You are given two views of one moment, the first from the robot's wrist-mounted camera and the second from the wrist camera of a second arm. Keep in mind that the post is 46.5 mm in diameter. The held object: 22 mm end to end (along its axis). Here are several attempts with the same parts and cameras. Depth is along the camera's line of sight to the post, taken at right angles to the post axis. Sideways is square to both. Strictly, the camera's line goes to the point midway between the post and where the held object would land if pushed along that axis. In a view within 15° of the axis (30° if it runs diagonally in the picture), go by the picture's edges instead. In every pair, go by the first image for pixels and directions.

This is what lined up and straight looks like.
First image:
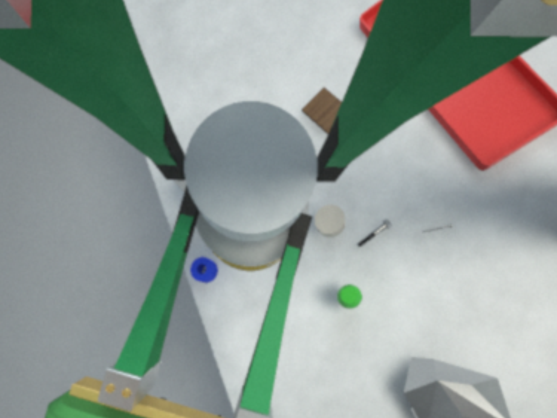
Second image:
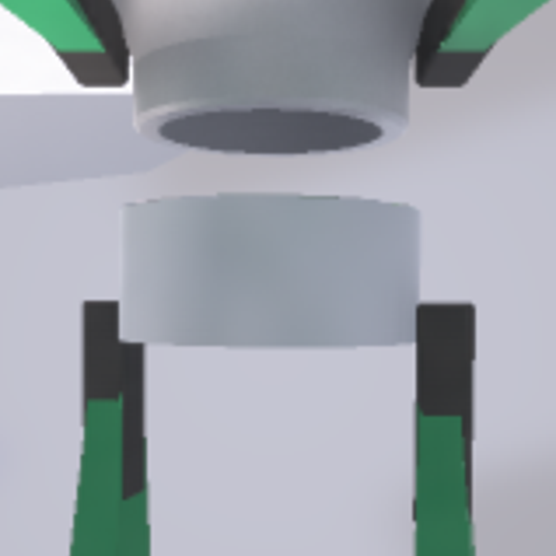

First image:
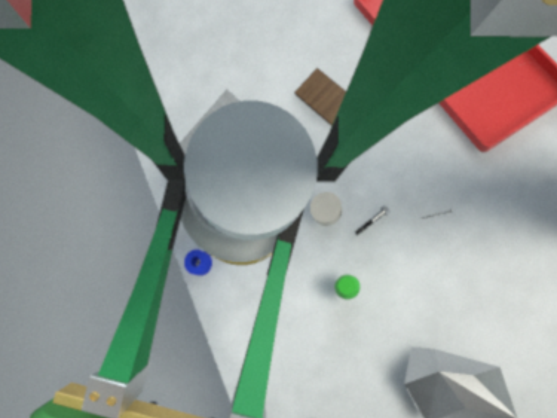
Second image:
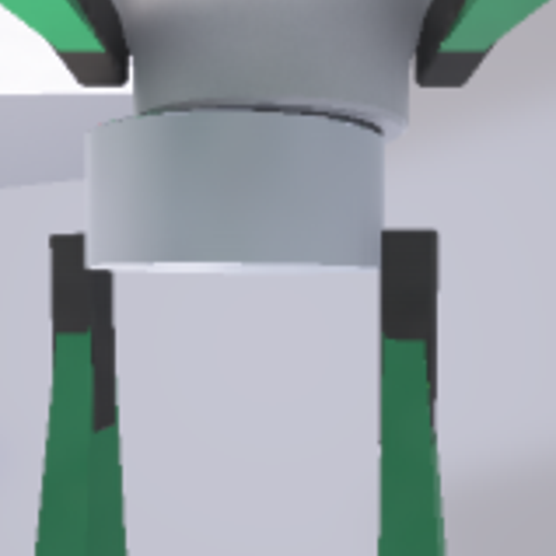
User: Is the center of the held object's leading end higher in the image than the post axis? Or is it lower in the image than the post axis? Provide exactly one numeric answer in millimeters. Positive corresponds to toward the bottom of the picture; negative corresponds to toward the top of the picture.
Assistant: -0.2

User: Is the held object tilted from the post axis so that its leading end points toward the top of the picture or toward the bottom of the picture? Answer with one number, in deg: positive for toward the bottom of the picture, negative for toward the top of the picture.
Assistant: 0

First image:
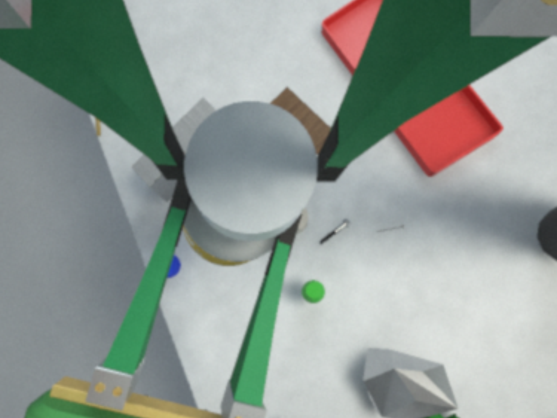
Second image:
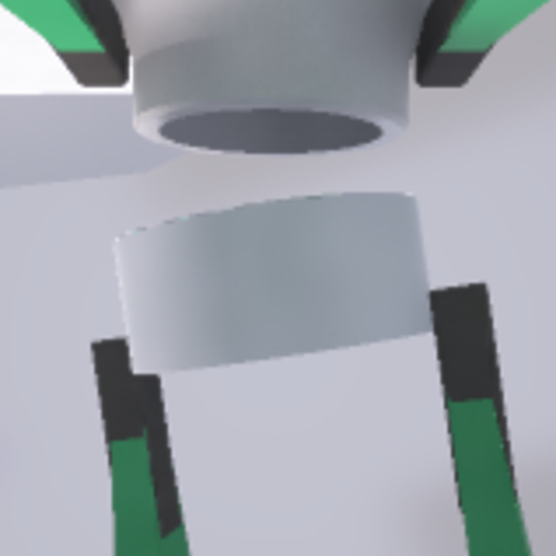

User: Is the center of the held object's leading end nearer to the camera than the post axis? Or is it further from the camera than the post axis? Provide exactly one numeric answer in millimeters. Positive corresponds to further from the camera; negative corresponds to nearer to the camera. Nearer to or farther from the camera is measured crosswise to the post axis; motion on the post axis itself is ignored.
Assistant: -2.0

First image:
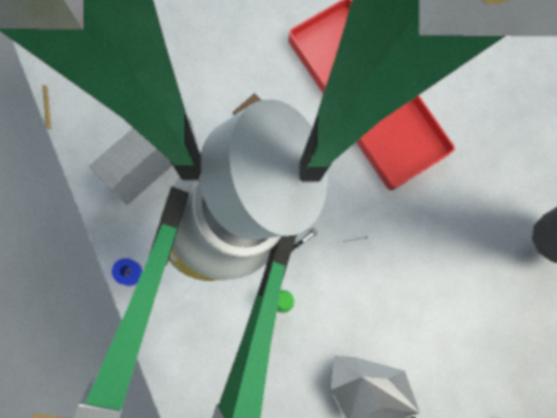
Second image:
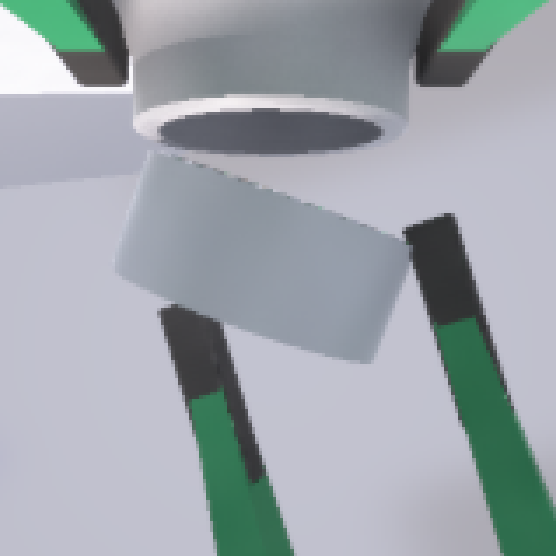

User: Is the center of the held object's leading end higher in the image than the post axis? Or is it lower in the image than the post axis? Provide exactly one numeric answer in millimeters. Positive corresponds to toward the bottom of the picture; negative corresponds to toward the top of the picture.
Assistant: -9.1

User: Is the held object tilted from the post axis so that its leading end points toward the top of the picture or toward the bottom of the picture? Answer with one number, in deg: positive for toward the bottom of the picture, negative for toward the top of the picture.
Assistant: -1

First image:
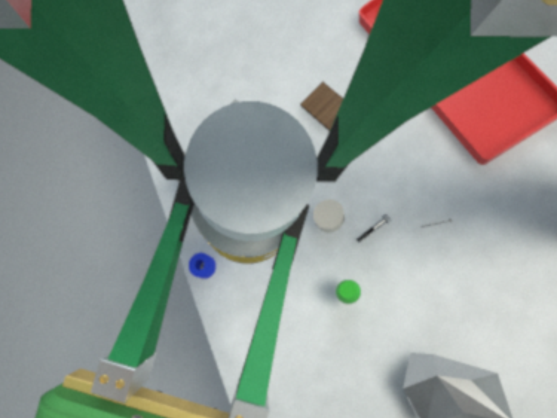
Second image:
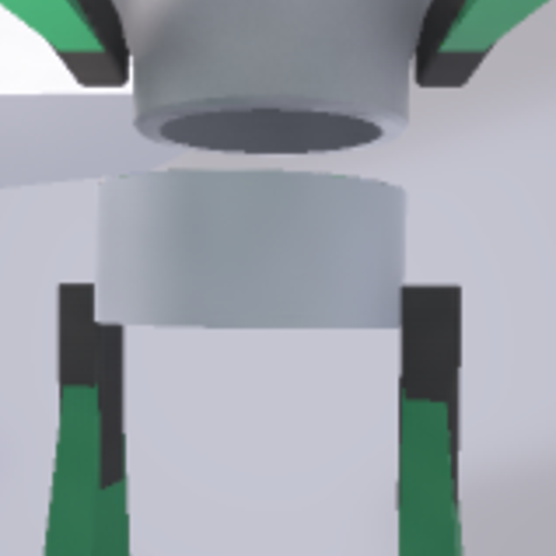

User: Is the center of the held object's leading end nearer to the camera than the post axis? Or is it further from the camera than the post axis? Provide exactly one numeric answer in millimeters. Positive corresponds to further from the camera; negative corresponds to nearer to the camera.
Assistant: -5.0

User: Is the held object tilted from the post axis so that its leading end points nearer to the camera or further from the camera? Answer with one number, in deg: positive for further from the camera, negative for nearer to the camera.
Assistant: 0
